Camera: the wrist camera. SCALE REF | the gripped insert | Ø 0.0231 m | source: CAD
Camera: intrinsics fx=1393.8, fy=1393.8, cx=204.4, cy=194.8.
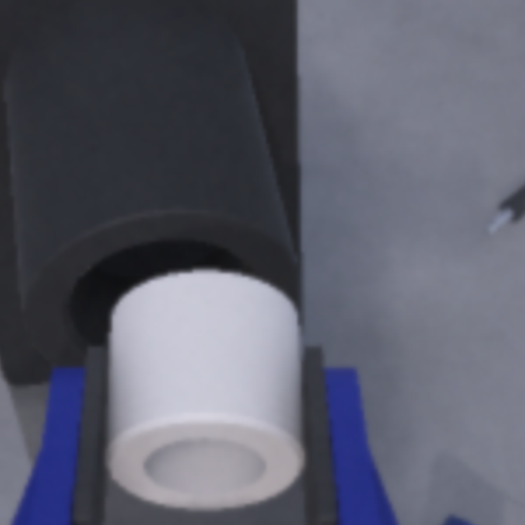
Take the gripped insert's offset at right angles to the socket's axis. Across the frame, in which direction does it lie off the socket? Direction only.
right
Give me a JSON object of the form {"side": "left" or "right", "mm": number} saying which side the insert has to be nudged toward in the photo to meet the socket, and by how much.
{"side": "left", "mm": 4.9}
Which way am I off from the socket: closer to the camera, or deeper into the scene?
Closer to the camera.
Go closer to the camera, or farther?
Farther.
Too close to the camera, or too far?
Too close.
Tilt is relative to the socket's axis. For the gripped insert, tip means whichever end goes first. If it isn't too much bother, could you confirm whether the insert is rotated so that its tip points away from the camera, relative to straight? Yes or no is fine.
No
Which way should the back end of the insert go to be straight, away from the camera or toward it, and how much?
Toward the camera, 4 degrees.
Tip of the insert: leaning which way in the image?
Right
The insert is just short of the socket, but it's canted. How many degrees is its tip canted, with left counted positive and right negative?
-9°
